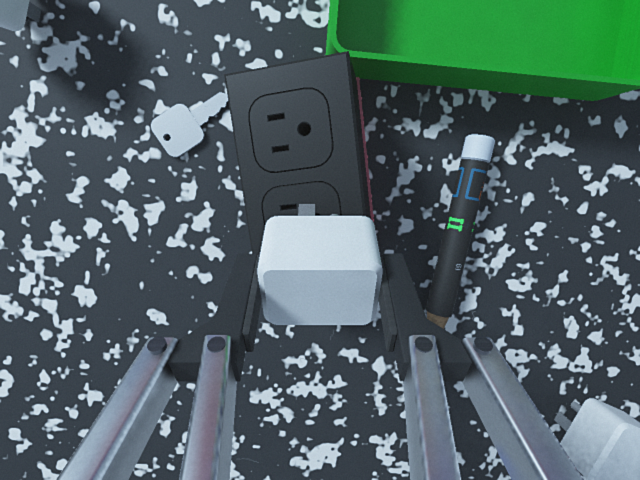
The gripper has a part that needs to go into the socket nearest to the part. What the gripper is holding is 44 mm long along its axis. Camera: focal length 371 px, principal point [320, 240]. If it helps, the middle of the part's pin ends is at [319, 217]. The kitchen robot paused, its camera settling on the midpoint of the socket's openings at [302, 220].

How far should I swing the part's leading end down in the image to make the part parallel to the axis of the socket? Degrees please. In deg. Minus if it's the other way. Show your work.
Leading end at [319, 217]
30 mm back along its center line: [319, 269]
If it were straight, that would be at [305, 228]
The difference has a component of 42.8 px down in the image
At about 2.91 px/mm, that's 42.8 / 2.91 = 14.7 mm
Its rear end leans asin(14.7 / 30) = 29° that way, so its leading end points up in the image
Answer: +29

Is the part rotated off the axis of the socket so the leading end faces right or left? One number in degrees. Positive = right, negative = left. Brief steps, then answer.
Leading end at [319, 217]
30 mm back along its center line: [319, 269]
If it were straight, that would be at [305, 228]
The difference has a component of 12.4 px right
At about 2.93 px/mm, that's 12.4 / 2.93 = 4.2 mm
Its rear end leans asin(4.2 / 30) = 8° that way, so its leading end points left
Answer: -8

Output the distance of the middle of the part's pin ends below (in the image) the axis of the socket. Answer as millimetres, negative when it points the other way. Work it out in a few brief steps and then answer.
Leading end at [319, 217], socket at [302, 220]
Gap along the axis ≈ 4.7 mm
Pushed straight in, it lands at [321, 216]
Its miss has a component of 4.7 px up in the image
Scale that way ≈ 2.36 px/mm
Offset = 4.7 / 2.36 = 2.0 mm
Answer: -2.0

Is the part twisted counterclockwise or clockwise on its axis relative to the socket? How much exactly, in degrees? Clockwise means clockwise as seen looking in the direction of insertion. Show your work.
Across its leading end, its midline runs from [299, 217] to [340, 217]
Matched to the socket, that would run from [300, 220] to [339, 215]
So it's rolled about 10° clockwise
Answer: clockwise, 10°

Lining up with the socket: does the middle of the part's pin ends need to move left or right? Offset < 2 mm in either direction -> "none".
left

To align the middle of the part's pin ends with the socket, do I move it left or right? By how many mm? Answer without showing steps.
left, 8.4 mm
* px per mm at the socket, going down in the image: 2.3
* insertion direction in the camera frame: [0.16, -0.17, 0.97]
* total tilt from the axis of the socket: 31°
